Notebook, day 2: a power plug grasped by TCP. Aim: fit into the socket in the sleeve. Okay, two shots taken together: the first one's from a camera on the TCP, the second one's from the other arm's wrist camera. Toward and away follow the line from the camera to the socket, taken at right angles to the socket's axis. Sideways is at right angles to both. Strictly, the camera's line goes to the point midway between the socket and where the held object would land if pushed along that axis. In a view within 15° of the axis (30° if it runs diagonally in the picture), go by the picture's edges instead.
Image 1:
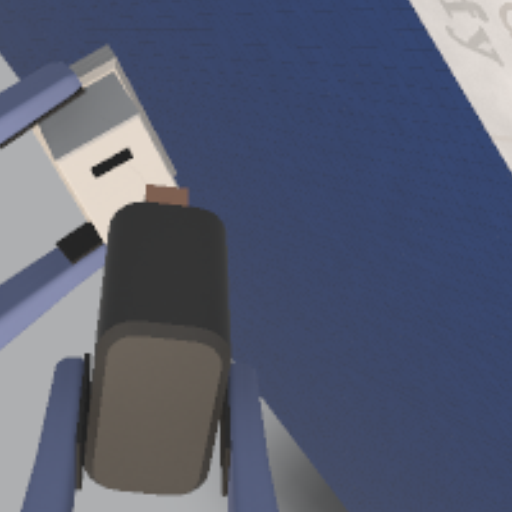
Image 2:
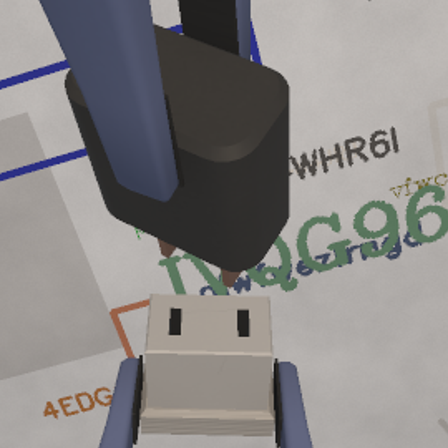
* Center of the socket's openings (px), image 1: [128, 192]
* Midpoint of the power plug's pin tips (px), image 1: [161, 224]
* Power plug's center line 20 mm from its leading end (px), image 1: [158, 303]
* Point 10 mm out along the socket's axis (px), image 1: [145, 223]
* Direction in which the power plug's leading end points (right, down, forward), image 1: [0.02, -0.60, 0.80]
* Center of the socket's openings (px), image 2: [209, 322]
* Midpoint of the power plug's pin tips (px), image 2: [205, 259]
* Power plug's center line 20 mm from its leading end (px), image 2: [193, 191]
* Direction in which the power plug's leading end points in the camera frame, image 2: [0.10, 0.46, 0.88]
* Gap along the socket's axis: 13.9 mm
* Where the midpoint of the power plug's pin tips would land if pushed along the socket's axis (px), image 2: [204, 314]
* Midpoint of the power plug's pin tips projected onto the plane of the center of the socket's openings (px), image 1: [137, 181]
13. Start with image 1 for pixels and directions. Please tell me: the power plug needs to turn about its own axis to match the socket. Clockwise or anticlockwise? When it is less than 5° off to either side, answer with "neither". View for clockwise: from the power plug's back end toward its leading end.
Anticlockwise
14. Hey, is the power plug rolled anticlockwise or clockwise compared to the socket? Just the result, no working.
Clockwise
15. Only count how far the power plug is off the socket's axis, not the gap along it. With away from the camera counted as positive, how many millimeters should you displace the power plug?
1.0 mm
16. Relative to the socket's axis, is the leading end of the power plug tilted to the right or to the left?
Right
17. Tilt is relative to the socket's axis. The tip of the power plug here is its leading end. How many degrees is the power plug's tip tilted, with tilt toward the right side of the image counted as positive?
17°
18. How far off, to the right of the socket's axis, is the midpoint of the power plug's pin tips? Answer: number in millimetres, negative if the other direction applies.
2.1
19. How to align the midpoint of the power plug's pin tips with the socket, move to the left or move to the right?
Left
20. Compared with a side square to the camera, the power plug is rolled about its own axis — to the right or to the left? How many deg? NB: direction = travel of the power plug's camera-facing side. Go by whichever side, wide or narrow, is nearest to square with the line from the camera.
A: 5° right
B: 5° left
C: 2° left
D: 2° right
A
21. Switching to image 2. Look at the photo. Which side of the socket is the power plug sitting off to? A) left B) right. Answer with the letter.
A
